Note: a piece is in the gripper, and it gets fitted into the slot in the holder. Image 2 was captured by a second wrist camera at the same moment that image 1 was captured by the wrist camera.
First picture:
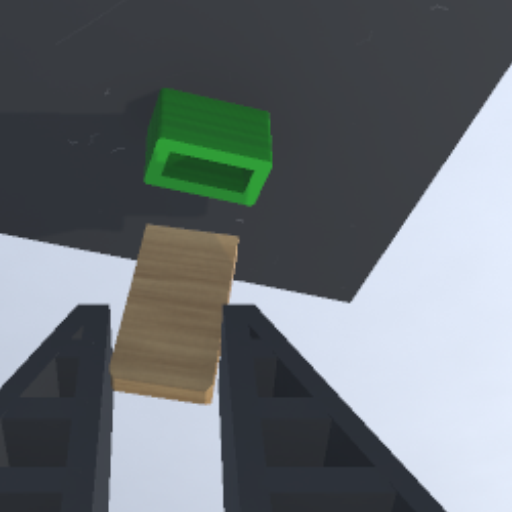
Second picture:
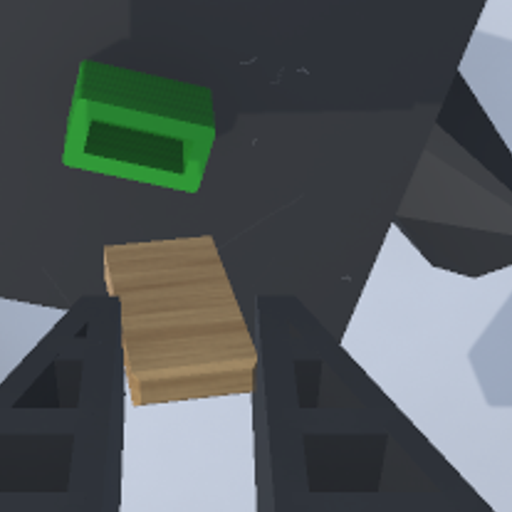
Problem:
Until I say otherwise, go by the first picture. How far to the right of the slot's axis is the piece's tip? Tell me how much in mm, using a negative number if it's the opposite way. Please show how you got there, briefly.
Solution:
Tip at [192, 237], slot at [207, 173]
Gap along the axis ≈ 21.3 mm
Pushed straight in, it lands at [194, 149]
Its miss has a component of 13.4 px to the left
Scale that way ≈ 5.52 px/mm
Offset = 13.4 / 5.52 = 2.4 mm
So: -2.4
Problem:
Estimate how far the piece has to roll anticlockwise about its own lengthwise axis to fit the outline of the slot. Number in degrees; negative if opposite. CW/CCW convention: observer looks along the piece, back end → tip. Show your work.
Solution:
Across its tip, its midline runs from [152, 231] to [233, 242]
Matched to the slot, that would run from [153, 224] to [231, 249]
So it's rolled about 15° anticlockwise
So: -15
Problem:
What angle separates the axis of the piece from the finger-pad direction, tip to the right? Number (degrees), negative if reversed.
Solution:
10
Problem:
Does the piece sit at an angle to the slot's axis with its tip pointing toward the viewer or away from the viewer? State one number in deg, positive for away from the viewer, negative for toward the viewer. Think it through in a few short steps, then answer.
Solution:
Tip at [192, 237]
20 mm back along its center line: [171, 335]
If it were straight, that would be at [191, 335]
The difference has a component of 1.9 px away from the viewer
At about 4.0 px/mm, that's 1.9 / 4.0 = 0.5 mm
Its back end leans asin(0.5 / 20) = 1° that way, so its tip points toward the viewer
So: -1
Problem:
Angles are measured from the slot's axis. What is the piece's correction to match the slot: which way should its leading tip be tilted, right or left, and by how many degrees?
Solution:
Left, 9 degrees
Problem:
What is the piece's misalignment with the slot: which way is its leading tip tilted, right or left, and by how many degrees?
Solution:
Right, 9 degrees
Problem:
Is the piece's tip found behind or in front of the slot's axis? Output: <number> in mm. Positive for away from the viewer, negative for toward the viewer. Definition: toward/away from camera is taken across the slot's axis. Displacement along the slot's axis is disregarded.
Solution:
-5.6
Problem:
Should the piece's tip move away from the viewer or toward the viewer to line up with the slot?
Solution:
Away
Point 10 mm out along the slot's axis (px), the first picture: [207, 212]
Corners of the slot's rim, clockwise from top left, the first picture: [169, 151], [254, 170], [243, 193], [161, 175]
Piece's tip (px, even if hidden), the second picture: [157, 253]
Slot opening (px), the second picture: [138, 146]
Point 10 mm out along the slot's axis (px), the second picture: [138, 179]
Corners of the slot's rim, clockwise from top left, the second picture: [91, 117], [194, 140], [184, 175], [83, 153]
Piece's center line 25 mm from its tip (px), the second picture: [189, 361]
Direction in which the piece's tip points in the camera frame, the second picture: [-0.18, -0.51, 0.84]
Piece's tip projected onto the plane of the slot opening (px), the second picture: [156, 178]
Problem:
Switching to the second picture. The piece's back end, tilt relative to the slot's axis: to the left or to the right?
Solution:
Right
